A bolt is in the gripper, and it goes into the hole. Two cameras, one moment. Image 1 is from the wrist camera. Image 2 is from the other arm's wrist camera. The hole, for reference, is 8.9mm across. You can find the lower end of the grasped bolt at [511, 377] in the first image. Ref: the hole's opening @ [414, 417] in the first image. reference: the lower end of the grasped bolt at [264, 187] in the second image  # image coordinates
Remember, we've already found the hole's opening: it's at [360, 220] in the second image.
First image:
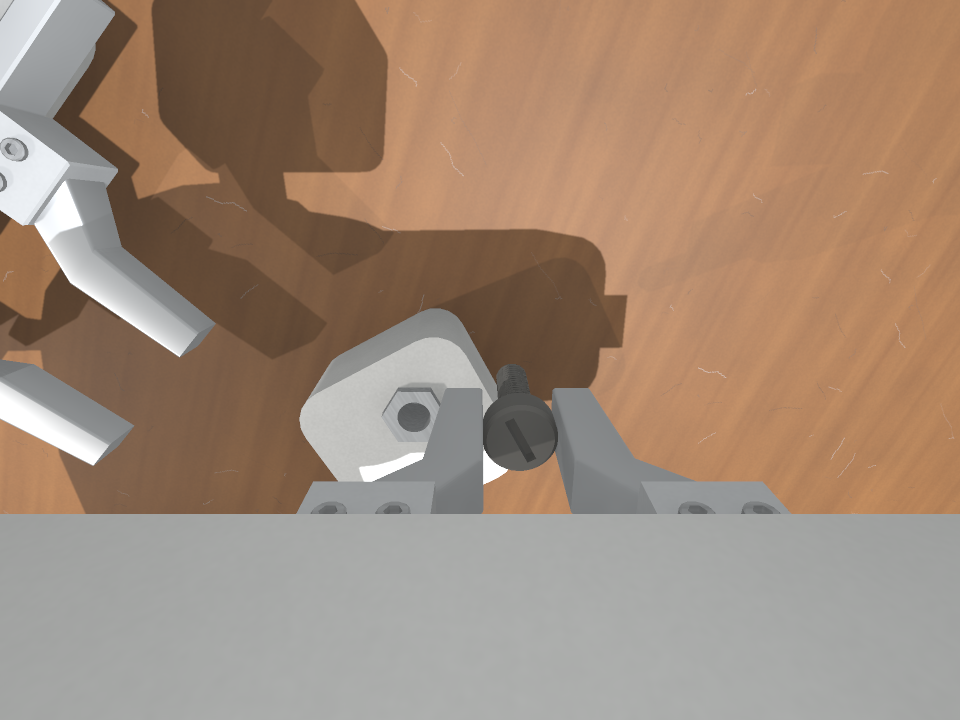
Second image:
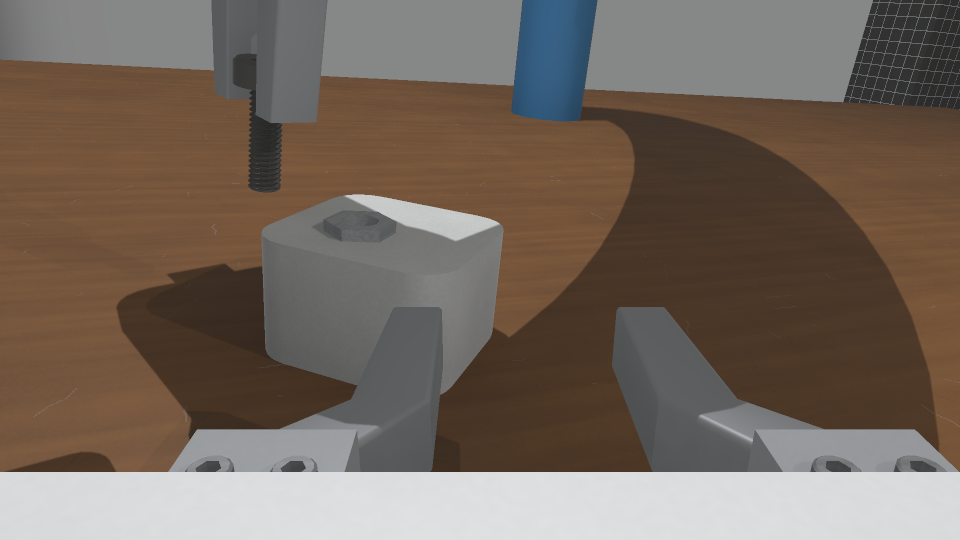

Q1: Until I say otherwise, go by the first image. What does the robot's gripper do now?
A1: Tilt the bolt's rear end 4 degrees to the right, pivoting on its tip. Move the bolt 26.3 mm to the left and 10.7 mm away from the viewer. Then guide it straight in.
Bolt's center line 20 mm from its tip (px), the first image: [516, 413]
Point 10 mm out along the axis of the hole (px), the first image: [411, 435]
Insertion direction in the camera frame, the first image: [-0.07, -0.34, 0.94]
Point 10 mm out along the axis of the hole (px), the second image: [361, 180]
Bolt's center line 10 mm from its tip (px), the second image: [265, 149]
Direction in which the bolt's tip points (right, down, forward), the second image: [-0.15, 0.90, 0.40]
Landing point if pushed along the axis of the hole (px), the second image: [264, 198]
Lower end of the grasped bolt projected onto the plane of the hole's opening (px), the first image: [509, 373]

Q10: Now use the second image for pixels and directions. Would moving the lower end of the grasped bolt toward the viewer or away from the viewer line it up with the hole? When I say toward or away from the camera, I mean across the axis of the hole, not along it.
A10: Toward

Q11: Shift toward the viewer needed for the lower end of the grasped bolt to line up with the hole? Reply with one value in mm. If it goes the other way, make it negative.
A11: 16.7
